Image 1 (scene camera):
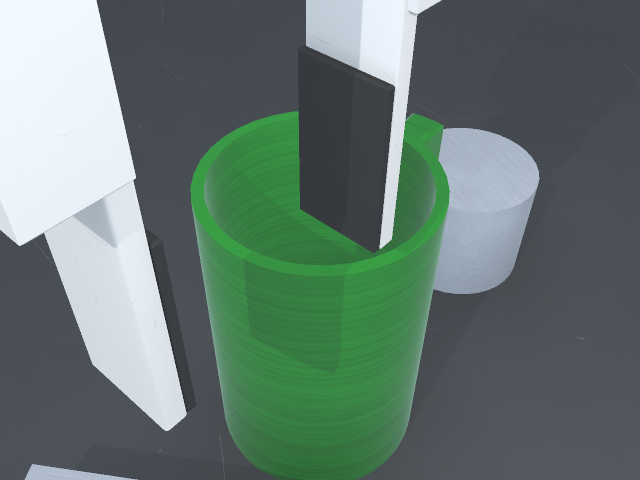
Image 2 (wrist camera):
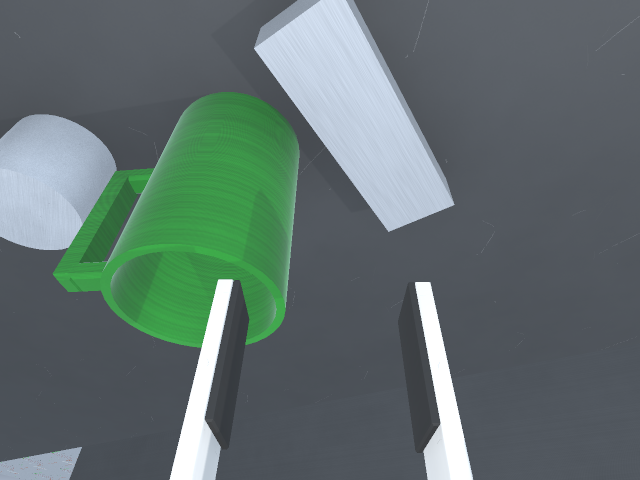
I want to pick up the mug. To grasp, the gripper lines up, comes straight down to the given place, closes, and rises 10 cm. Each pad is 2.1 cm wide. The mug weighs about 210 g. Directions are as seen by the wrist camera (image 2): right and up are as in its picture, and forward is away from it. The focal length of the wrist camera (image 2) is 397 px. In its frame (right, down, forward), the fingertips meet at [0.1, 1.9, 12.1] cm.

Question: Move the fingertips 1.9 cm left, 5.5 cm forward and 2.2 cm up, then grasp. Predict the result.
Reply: It's held firmly, and lifts cleanly.
